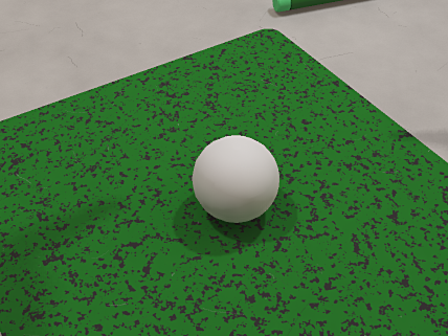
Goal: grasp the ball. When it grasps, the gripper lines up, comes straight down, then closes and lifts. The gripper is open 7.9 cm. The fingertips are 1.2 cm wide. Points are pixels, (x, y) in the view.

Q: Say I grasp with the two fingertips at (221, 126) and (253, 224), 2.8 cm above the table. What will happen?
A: It's held firmly, and lifts cleanly.
